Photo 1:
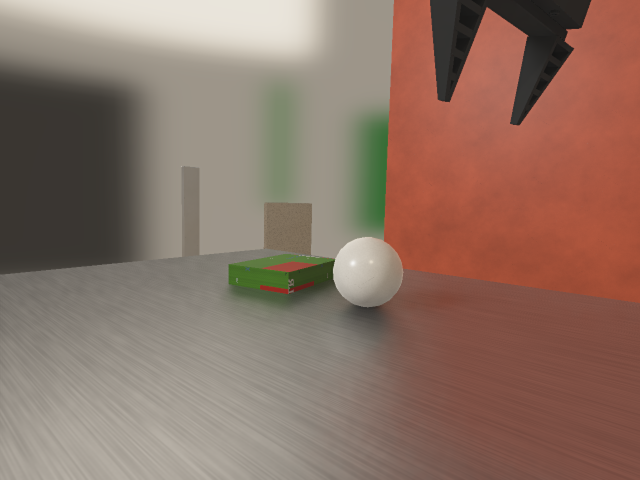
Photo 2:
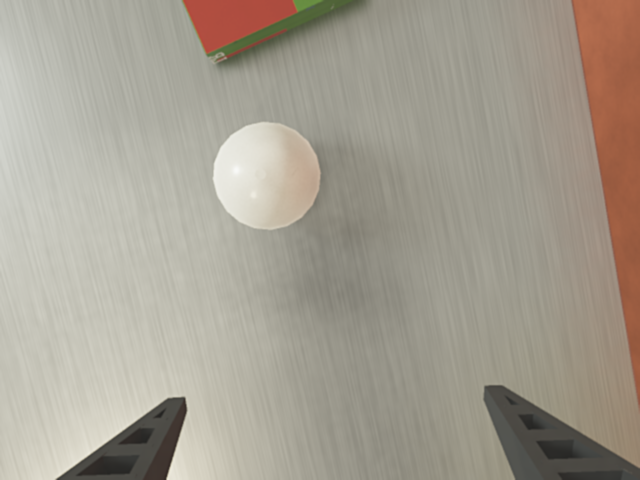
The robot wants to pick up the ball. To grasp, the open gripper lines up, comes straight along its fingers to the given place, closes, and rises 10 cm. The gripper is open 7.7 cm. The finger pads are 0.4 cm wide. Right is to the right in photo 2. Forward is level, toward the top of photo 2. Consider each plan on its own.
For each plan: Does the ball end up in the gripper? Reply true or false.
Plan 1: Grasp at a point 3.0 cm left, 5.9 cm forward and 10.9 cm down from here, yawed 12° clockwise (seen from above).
true
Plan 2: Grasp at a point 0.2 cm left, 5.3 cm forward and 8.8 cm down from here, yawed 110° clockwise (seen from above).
false
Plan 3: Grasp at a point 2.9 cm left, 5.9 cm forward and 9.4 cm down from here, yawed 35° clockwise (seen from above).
true
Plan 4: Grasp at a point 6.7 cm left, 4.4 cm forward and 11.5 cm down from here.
false
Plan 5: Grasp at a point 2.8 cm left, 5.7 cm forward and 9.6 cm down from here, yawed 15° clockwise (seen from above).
true
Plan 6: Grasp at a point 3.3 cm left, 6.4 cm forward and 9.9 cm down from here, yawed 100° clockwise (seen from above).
true
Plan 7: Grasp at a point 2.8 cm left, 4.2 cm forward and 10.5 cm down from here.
false
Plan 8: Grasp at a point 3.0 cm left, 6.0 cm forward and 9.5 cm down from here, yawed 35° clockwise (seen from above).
true
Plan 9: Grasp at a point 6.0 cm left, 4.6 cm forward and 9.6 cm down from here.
false
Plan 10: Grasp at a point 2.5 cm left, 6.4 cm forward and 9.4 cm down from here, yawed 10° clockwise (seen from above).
true
